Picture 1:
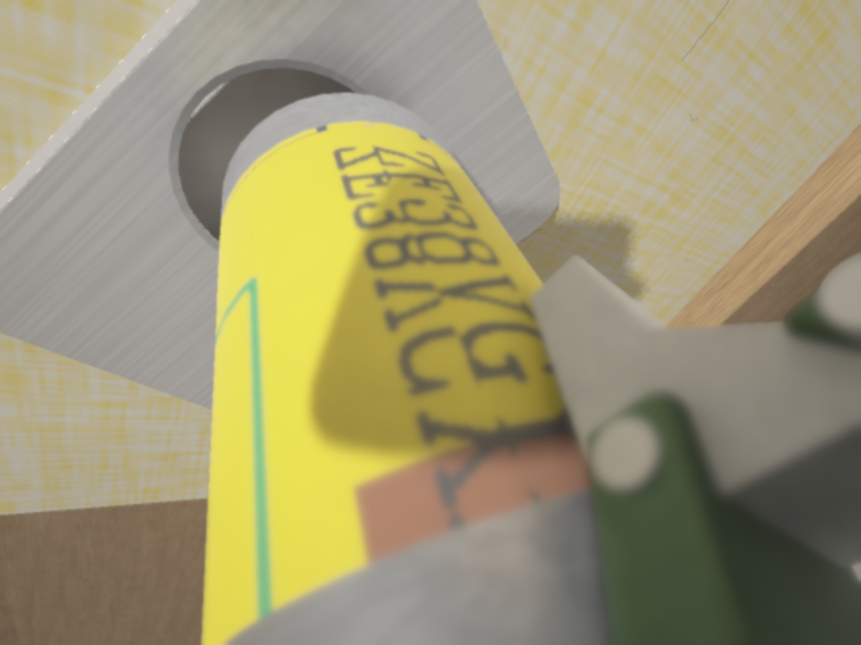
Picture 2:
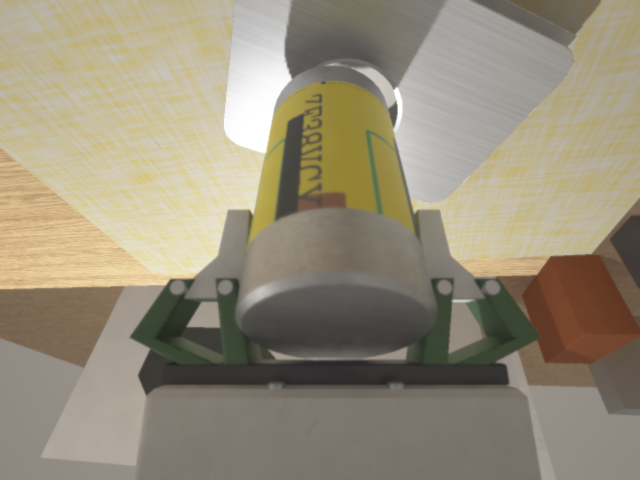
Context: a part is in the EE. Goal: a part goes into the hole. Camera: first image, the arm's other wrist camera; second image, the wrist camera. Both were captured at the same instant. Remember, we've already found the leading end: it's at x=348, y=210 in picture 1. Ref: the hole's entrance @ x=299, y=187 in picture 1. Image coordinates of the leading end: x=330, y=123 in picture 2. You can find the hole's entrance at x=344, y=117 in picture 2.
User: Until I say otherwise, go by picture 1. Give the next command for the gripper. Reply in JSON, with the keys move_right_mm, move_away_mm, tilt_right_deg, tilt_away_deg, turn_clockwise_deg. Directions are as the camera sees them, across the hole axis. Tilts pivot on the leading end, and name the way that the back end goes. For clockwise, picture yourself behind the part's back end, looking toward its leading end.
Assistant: {"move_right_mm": -10.9, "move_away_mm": 0.0, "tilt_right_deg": 1, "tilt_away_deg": -4, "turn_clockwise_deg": 0}
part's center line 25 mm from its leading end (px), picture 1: x=367, y=272
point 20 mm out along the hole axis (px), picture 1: x=307, y=222
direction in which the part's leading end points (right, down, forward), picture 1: [-0.30, -0.71, 0.64]
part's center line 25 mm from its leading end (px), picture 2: x=331, y=153
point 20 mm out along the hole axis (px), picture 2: x=343, y=138
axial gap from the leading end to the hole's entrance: 19.0 mm
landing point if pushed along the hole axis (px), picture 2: x=332, y=103
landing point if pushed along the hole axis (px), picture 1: x=337, y=179

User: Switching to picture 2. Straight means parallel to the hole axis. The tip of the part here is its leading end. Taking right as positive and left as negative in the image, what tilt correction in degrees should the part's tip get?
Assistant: 4°

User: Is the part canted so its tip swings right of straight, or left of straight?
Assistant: Left

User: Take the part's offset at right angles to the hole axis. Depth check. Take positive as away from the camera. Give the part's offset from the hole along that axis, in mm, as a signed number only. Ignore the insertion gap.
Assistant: -8.0

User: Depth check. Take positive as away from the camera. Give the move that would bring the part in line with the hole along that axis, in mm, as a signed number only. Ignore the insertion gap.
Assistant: +8.0
